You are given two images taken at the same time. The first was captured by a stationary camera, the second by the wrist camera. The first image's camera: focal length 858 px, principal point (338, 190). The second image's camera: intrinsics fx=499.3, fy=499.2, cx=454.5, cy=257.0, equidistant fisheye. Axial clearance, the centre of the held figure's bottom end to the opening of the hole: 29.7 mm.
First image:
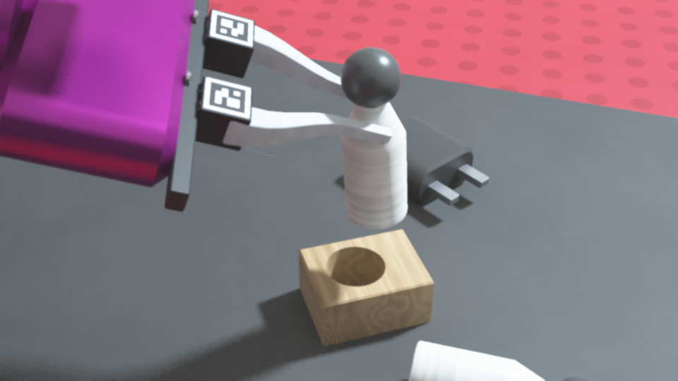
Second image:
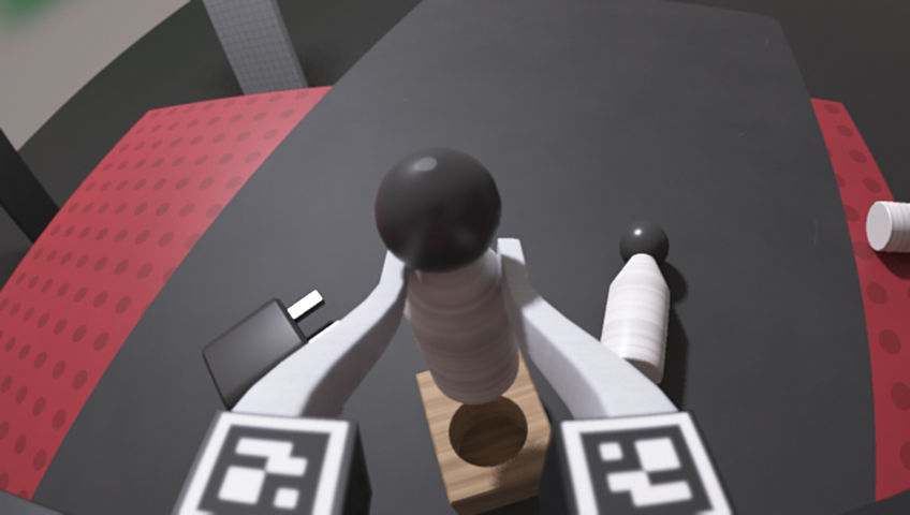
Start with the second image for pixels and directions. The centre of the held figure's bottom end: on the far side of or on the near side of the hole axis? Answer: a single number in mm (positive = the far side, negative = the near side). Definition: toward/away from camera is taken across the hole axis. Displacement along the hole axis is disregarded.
7.7

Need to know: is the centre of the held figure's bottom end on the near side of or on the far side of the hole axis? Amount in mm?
7.7 mm to the far side

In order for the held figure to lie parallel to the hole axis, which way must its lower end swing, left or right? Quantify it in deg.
1° right

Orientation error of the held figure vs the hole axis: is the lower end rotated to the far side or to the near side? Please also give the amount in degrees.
4° to the far side
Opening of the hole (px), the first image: (355, 266)
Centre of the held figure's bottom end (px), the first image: (376, 210)
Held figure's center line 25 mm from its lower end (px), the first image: (374, 160)
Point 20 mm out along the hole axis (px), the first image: (356, 229)
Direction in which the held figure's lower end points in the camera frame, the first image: [0.06, 0.78, 0.63]
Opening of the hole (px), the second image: (487, 429)
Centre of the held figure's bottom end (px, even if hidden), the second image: (474, 363)
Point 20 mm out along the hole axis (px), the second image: (480, 404)
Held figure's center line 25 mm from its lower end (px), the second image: (463, 317)
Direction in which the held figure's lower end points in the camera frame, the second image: [0.13, 0.60, 0.79]
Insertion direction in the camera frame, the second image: [0.17, 0.65, 0.74]
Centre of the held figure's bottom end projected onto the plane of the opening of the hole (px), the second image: (487, 407)
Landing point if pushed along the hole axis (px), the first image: (374, 265)
